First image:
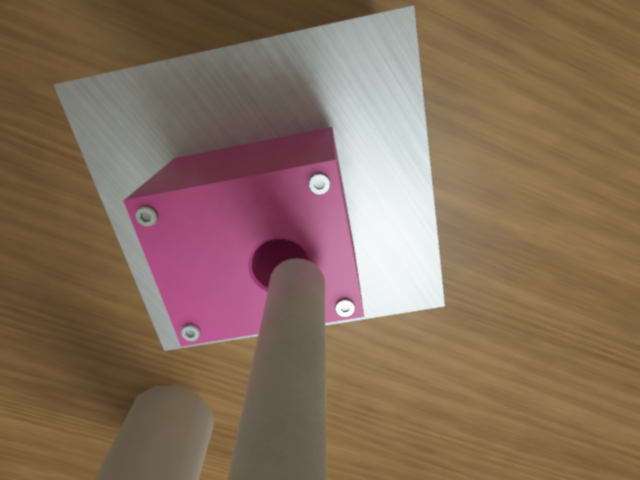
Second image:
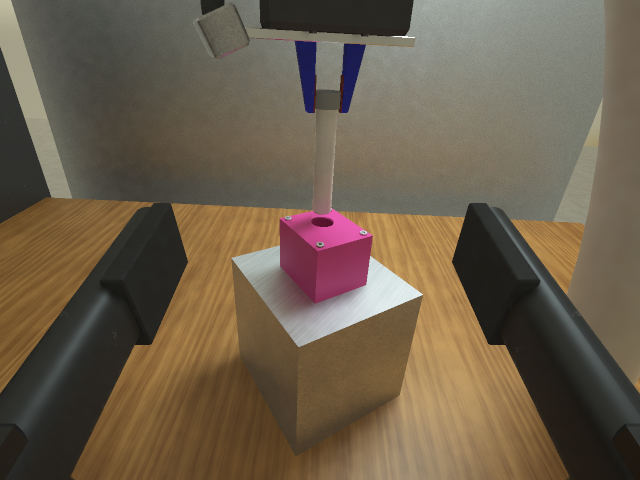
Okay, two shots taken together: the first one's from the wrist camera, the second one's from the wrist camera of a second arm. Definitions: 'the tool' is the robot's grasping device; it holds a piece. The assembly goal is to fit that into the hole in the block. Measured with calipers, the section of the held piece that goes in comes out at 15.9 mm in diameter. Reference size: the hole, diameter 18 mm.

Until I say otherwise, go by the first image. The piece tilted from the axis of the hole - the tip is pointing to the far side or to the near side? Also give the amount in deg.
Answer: 0°

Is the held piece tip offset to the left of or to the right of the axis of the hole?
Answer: right

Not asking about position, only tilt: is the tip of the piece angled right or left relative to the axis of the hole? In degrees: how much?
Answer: 0°

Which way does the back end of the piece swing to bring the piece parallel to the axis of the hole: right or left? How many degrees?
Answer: 0°
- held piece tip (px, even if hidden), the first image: [297, 281]
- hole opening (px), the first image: [280, 266]
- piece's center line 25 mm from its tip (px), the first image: [292, 333]
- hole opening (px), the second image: [322, 221]
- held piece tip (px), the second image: [321, 211]
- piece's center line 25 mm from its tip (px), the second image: [323, 183]
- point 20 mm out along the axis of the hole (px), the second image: [323, 199]
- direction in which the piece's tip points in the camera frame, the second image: [-0.04, 0.87, 0.48]
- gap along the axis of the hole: 7.2 mm
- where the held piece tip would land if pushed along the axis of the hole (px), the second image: [321, 218]
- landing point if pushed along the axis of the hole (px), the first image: [299, 269]
